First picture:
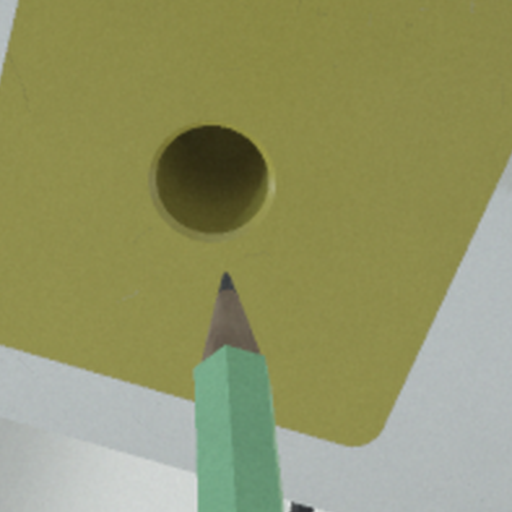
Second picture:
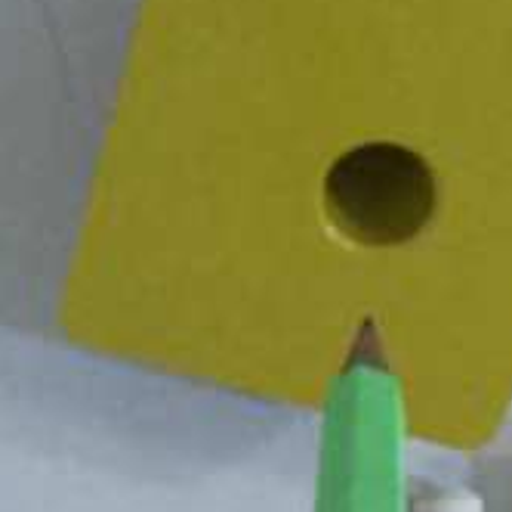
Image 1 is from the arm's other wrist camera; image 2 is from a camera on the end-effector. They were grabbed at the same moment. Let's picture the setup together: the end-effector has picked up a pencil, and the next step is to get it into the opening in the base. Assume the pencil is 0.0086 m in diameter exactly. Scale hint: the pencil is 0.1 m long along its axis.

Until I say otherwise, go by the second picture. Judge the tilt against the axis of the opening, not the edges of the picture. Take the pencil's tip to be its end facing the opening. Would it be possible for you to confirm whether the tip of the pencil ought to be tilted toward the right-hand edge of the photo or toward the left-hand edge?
It ought to be tilted toward the left-hand edge.
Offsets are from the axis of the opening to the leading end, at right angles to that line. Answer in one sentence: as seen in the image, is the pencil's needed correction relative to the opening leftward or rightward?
Its needed correction is rightward.
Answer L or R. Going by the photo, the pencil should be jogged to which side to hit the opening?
R
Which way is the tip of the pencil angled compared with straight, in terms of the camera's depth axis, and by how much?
Away from the camera, 7°
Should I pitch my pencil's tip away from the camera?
No.
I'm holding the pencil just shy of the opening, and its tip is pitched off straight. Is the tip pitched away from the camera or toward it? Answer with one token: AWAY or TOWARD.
AWAY
